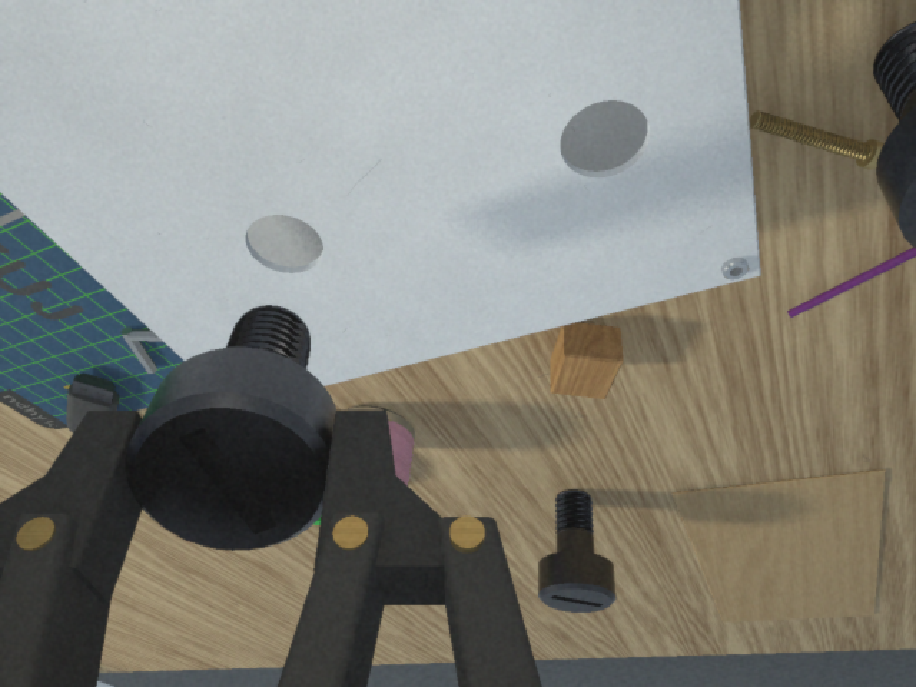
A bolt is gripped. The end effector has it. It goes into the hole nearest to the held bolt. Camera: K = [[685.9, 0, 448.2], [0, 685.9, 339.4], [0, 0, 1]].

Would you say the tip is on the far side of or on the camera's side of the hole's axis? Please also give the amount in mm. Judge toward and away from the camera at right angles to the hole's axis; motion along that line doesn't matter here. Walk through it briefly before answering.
Tip at (272, 337), hole at (284, 245)
Gap along the axis ≈ 21.5 mm
Pushed straight in, it lands at (289, 265)
Its miss has a component of 19.0 px away from the camera
Scale that way ≈ 3.27 px/mm
Offset = 19.0 / 3.27 = 5.8 mm
Final answer: far side, 5.8 mm

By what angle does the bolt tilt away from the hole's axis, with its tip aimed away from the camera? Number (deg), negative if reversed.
20

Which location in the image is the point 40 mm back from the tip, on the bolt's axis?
(236, 463)

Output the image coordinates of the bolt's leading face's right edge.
(307, 346)

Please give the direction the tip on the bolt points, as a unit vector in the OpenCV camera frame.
[-0.08, -0.48, 0.87]

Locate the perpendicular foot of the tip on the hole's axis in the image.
(267, 317)

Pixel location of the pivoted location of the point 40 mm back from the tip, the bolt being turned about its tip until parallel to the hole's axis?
(231, 519)
